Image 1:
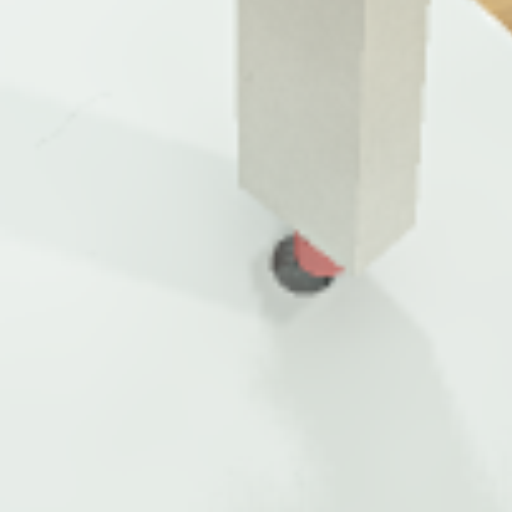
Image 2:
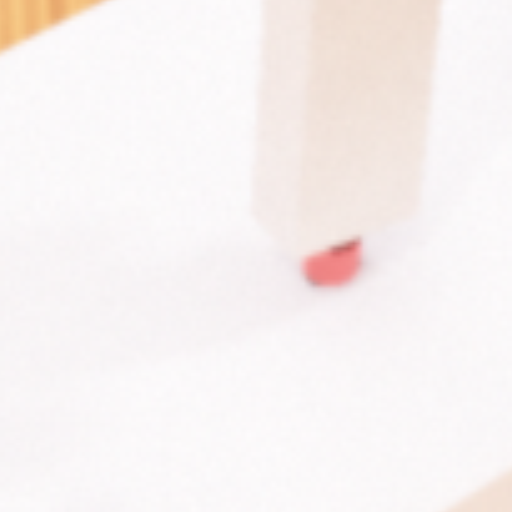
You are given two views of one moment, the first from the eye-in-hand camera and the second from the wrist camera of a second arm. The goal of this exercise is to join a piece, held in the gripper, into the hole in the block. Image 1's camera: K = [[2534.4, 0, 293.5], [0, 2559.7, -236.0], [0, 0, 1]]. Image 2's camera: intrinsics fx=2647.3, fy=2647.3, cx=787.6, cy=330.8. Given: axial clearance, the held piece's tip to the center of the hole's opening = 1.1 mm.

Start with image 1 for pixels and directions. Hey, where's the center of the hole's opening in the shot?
(303, 263)
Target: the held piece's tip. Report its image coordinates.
(324, 252)
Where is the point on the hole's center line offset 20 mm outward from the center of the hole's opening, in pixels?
(334, 139)
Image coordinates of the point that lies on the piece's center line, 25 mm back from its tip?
(330, 23)
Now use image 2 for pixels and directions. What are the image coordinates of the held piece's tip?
(330, 268)
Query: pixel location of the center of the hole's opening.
(331, 266)
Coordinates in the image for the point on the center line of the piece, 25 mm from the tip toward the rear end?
(352, 13)
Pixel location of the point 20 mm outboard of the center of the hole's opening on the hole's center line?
(287, 75)
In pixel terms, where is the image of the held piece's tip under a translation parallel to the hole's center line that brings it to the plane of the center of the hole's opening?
(332, 278)
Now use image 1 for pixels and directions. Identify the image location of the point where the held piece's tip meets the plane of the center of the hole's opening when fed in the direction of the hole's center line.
(323, 259)
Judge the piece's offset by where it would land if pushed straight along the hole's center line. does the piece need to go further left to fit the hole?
yes
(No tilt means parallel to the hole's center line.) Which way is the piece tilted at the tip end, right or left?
Right
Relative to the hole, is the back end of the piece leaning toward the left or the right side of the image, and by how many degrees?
Toward the left side, 8 degrees
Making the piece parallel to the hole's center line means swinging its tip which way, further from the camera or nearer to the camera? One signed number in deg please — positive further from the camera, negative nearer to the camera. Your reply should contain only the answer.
11
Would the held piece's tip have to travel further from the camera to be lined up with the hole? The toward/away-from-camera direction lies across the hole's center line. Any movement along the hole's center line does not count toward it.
No
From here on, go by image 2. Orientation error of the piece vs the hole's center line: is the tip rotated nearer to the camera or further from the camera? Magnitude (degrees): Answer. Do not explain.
Nearer, 1°
